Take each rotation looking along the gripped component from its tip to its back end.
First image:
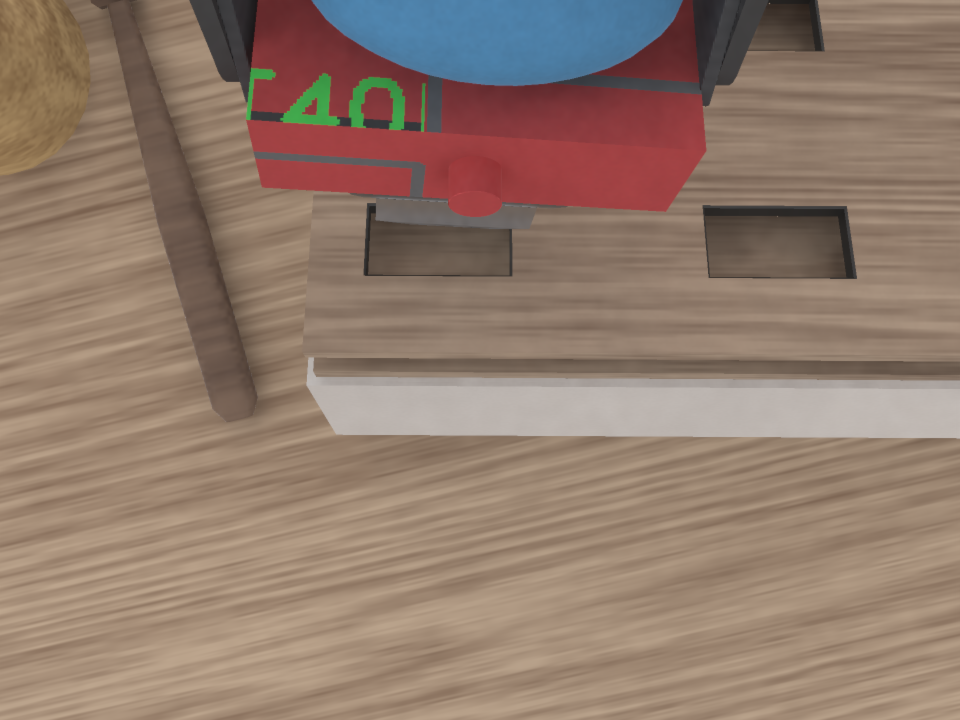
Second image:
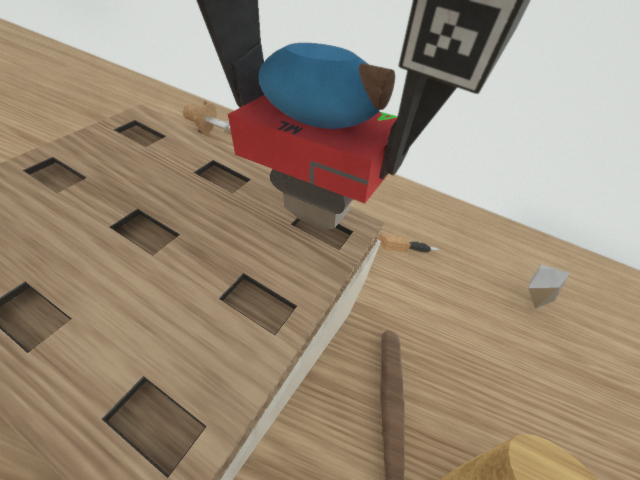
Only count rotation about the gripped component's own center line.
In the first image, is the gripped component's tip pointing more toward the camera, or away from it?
Away
